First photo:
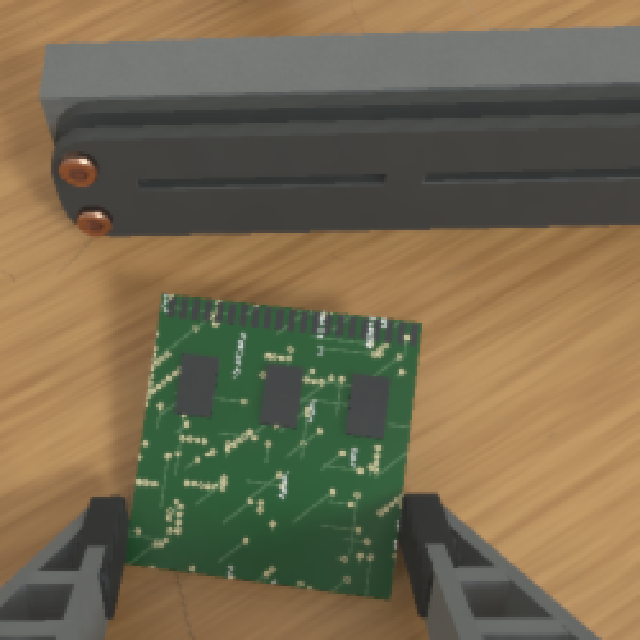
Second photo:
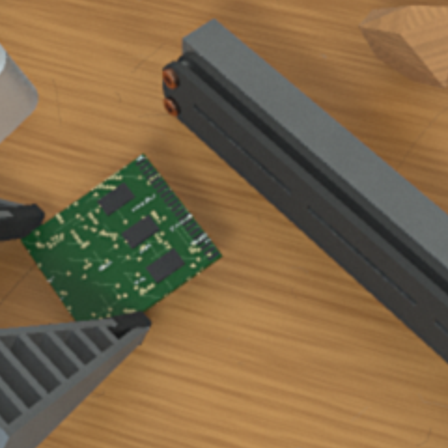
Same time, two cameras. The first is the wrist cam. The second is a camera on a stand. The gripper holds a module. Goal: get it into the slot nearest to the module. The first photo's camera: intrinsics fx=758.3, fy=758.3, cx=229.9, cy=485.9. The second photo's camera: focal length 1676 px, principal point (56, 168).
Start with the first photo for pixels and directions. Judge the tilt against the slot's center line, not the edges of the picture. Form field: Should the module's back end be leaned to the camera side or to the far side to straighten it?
The back end should be leaned 16° to the camera side.

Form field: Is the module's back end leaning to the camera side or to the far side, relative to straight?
The back end leans 16° to the far side.

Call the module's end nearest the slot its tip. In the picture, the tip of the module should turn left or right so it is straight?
left

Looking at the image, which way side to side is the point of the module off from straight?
Right

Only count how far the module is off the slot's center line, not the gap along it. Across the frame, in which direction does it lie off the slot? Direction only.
right
